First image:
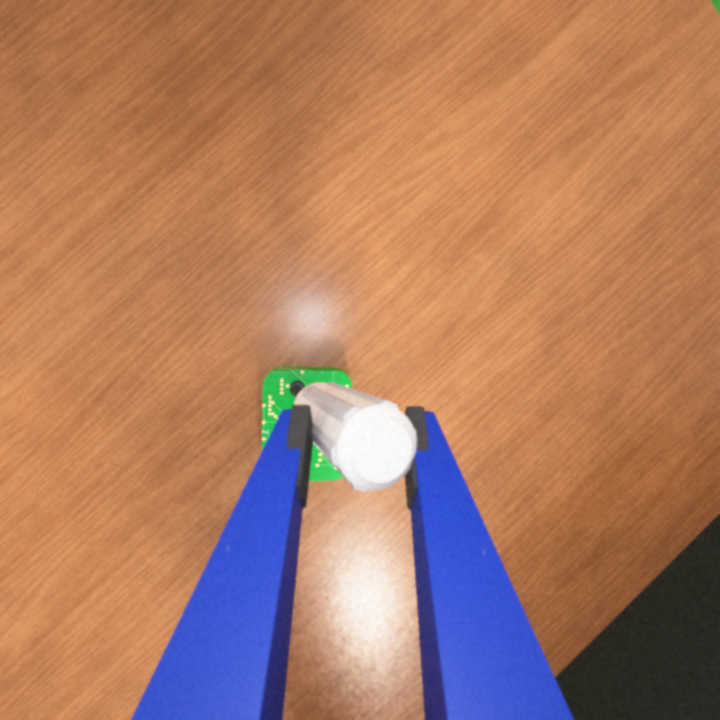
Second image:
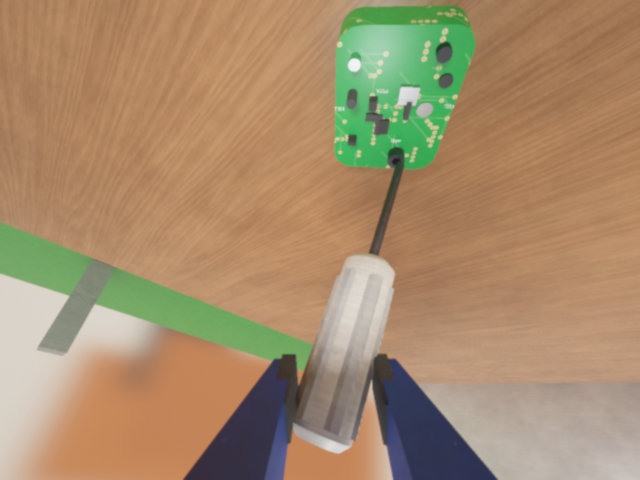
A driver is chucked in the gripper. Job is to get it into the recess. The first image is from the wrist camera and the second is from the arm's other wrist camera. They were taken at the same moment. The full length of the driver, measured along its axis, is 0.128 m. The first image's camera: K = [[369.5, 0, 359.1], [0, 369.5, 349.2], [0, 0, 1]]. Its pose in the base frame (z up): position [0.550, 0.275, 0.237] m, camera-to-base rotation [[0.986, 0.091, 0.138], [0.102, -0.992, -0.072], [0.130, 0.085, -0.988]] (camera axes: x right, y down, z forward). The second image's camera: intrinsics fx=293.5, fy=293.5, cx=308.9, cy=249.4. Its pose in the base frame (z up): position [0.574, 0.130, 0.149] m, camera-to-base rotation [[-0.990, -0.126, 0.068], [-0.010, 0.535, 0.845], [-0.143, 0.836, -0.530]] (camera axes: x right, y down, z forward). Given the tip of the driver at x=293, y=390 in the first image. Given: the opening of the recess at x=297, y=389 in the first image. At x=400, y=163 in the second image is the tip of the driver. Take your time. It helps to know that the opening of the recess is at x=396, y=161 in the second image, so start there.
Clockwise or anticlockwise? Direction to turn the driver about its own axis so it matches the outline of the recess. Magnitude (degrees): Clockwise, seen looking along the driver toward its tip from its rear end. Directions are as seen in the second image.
Hard to tell from this view: probably between 15.0 deg clockwise and 16.0 deg anticlockwise. I'd look again from closer, or from another side.

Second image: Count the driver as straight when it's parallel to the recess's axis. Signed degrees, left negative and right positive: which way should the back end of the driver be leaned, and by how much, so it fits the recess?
+13.0°

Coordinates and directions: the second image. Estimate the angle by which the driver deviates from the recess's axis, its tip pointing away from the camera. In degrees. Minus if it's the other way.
-1.9

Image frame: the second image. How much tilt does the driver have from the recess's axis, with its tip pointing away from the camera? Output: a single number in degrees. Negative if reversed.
-1.9
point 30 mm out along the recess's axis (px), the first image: x=294, y=401
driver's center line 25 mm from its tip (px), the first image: x=301, y=396
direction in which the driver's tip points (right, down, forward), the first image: [-0.34, -0.01, 0.94]
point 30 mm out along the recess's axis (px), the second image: x=396, y=205
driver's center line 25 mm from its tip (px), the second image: x=389, y=201
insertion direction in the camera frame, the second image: [0.14, -0.84, 0.53]
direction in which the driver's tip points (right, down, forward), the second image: [0.35, -0.84, 0.42]
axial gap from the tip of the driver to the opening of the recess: 2.0 mm
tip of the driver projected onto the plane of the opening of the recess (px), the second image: x=400, y=161
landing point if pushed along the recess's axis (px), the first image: x=293, y=390
